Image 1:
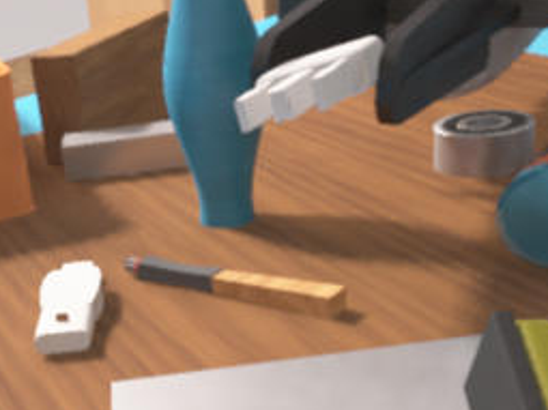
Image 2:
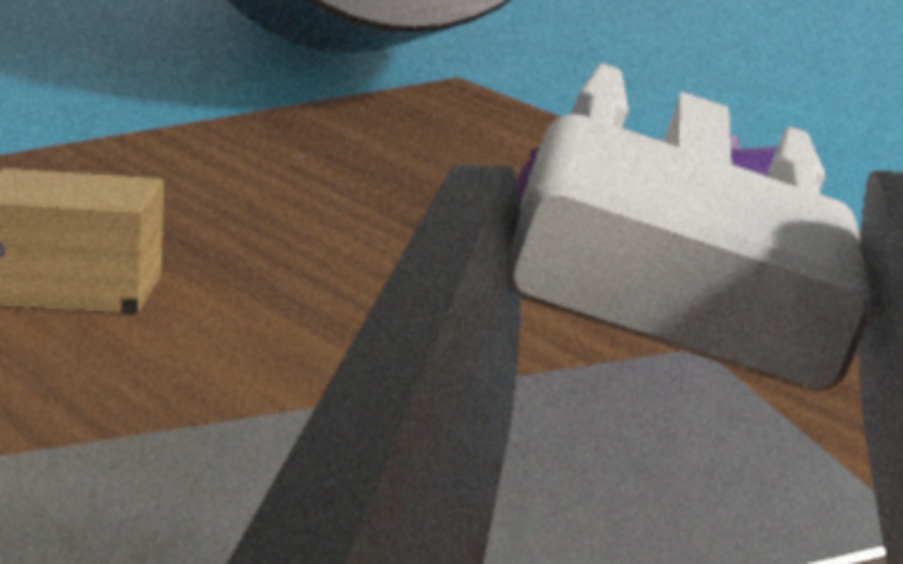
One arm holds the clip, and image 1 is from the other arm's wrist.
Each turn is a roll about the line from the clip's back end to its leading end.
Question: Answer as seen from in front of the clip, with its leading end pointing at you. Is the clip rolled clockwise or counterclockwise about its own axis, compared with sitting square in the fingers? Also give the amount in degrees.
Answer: Counterclockwise, 19°
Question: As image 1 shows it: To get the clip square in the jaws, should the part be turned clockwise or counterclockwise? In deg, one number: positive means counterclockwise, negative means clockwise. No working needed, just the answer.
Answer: -19
